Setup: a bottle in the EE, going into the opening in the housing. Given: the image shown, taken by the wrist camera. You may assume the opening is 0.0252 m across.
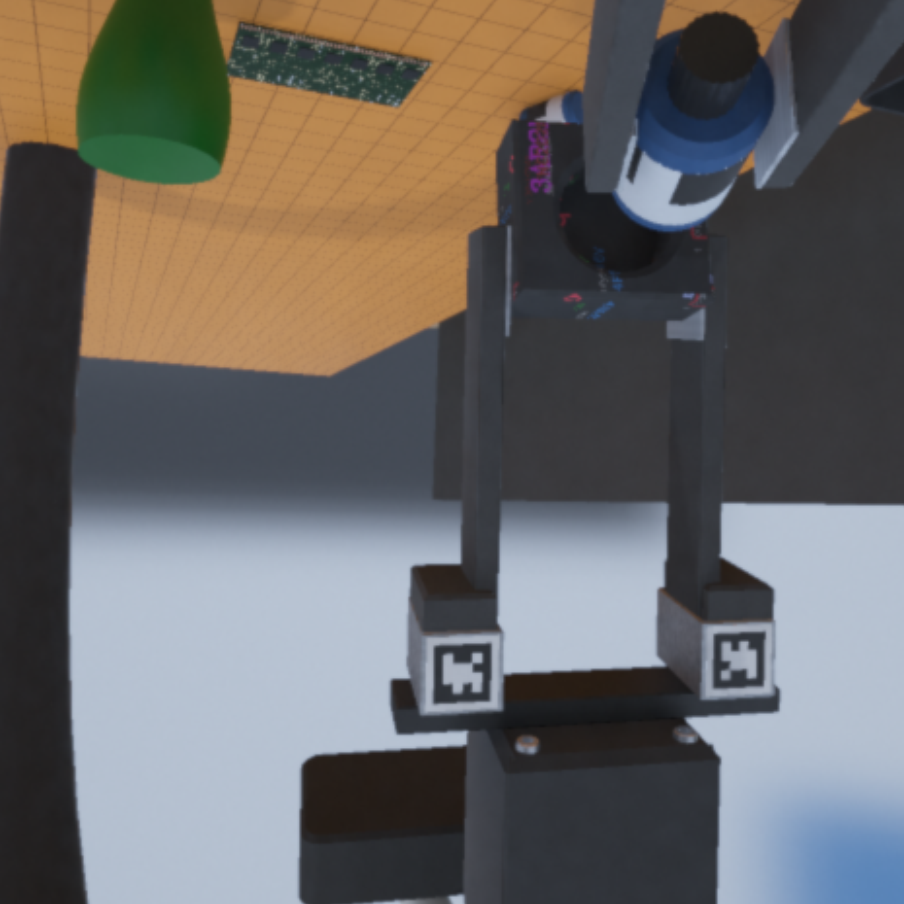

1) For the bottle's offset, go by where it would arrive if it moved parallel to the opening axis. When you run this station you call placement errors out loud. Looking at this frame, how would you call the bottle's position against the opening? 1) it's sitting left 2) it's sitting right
2
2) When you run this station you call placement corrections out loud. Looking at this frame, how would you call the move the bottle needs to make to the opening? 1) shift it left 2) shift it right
1
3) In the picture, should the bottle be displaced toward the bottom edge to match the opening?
Yes
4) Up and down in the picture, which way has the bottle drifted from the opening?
Up
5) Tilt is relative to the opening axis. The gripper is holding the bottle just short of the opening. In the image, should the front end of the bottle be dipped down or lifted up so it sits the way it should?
down
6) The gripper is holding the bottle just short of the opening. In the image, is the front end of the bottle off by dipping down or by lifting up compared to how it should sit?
up
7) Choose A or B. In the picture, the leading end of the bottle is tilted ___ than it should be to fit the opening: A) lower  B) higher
B
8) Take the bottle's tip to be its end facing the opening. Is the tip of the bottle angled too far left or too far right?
Too far right
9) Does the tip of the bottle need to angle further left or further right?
Further left
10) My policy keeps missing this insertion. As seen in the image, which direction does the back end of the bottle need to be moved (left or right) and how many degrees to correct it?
Right, 13 degrees
